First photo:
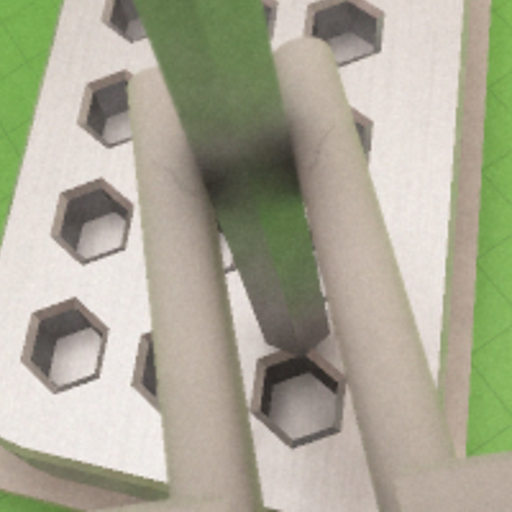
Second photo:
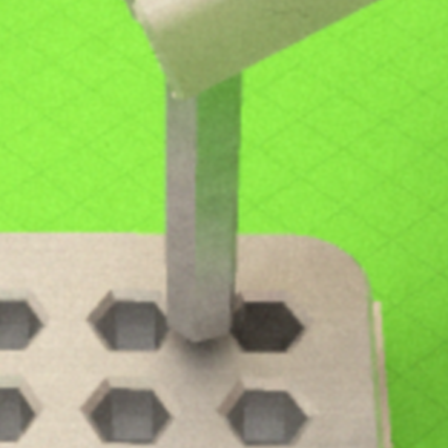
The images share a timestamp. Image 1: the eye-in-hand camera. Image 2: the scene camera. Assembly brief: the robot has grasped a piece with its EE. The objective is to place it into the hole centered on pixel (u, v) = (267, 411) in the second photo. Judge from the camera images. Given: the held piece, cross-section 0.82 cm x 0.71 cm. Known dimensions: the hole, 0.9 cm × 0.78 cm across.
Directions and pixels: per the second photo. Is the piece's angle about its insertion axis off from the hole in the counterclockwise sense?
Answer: Yes.
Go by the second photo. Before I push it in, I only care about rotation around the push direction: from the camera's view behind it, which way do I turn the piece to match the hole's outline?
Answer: Clockwise
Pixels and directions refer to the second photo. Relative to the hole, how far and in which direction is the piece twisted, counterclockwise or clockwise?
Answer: It's twisted 20° counterclockwise.
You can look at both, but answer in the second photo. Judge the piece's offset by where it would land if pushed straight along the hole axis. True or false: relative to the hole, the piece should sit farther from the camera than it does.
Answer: False
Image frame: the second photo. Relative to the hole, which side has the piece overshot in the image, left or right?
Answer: Left
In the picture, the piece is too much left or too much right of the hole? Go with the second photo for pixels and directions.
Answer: Too much left
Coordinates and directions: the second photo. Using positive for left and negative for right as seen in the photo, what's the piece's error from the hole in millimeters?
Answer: +7.7 mm
